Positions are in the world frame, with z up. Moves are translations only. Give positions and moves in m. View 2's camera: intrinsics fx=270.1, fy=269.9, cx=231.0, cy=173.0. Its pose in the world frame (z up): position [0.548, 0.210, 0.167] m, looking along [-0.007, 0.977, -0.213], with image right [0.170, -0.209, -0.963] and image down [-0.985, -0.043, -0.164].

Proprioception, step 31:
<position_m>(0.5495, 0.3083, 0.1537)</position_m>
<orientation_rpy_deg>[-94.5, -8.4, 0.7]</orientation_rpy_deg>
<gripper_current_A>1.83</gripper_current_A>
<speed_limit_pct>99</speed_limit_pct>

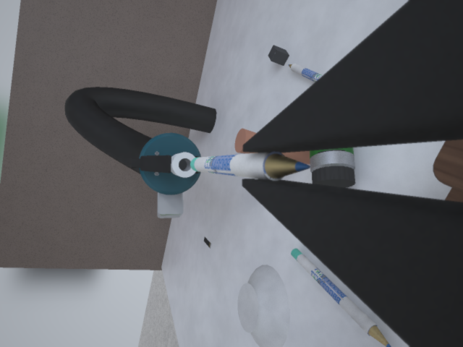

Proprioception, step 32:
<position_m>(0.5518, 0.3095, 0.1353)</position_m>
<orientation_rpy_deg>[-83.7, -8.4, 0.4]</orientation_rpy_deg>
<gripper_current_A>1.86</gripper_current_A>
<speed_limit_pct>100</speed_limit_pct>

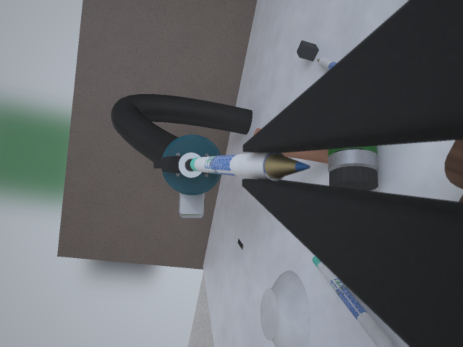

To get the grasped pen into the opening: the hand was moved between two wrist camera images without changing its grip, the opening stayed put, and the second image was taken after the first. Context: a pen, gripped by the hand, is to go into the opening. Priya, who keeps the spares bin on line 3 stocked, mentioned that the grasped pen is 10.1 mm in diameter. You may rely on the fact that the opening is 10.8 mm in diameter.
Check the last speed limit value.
100%

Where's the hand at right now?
(0.5518, 0.3095, 0.1353)
